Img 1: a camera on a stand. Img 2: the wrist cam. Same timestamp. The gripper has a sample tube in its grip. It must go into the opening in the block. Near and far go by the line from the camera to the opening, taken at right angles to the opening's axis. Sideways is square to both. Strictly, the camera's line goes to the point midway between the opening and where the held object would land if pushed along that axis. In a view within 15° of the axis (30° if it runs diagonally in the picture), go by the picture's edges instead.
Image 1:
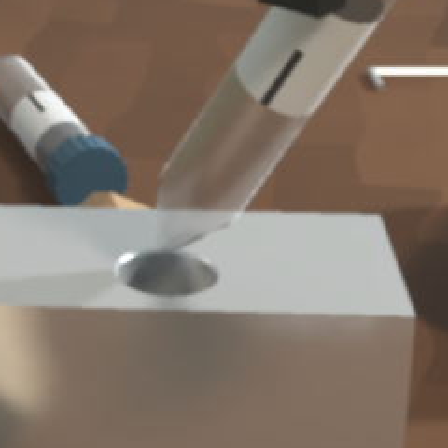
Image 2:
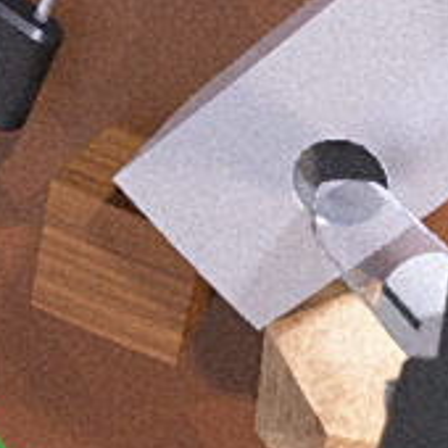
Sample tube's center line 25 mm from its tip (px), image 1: (211, 176)
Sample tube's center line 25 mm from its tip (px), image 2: (365, 233)
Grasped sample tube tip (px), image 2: (327, 190)
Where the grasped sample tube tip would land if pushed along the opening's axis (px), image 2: (332, 180)
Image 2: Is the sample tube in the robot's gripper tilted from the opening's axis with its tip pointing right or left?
Left
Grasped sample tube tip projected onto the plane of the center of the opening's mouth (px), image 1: (163, 268)
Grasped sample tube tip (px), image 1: (164, 244)
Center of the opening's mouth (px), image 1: (166, 271)
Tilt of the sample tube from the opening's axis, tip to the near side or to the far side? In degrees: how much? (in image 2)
14 degrees to the far side
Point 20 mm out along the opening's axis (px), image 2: (323, 220)
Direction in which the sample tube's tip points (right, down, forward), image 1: [-0.37, 0.70, 0.62]
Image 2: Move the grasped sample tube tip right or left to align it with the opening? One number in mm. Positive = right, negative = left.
2.0
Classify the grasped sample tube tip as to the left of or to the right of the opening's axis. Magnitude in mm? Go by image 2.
2.0 mm left
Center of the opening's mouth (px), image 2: (339, 184)
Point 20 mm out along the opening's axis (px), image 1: (169, 196)
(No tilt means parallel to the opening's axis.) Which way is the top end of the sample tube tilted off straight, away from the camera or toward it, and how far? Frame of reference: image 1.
Toward the camera, 18 degrees
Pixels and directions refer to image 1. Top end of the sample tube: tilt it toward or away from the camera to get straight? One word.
away
